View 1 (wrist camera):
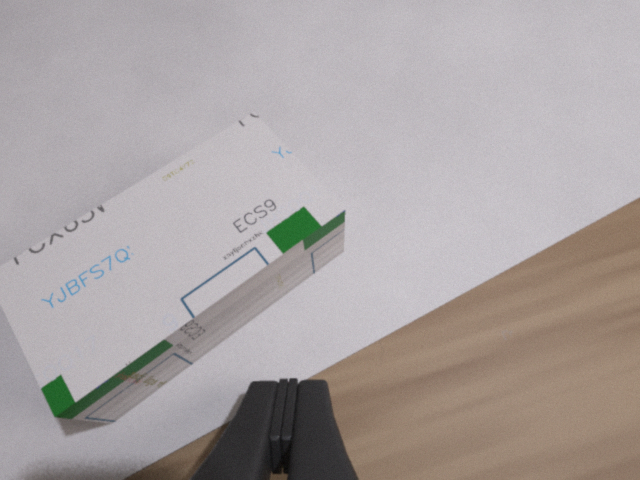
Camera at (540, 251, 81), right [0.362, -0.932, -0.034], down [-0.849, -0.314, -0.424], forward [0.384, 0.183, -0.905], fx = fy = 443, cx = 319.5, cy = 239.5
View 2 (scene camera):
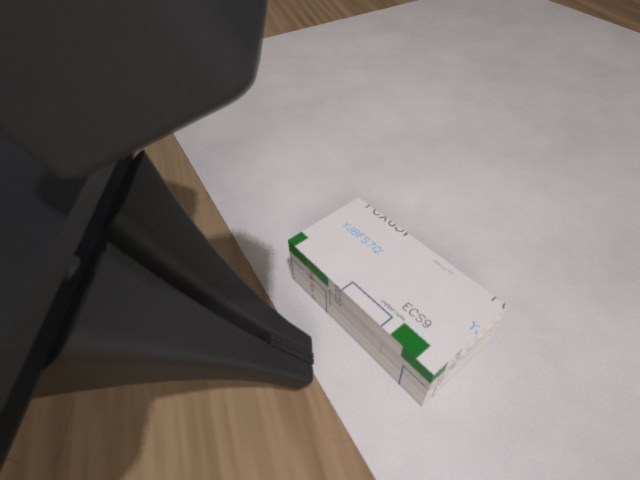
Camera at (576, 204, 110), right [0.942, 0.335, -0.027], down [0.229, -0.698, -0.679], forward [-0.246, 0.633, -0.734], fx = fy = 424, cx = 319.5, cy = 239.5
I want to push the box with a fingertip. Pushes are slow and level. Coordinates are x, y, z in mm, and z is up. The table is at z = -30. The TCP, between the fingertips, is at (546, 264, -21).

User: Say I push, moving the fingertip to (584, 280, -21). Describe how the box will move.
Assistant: It slides, and turns counterclockwise by about 25° (seen from above).

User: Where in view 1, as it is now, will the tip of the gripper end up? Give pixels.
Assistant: (288, 227)

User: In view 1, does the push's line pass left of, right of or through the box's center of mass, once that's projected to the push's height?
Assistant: Right of it

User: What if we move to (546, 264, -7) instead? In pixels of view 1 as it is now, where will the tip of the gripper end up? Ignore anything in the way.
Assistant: (282, 385)
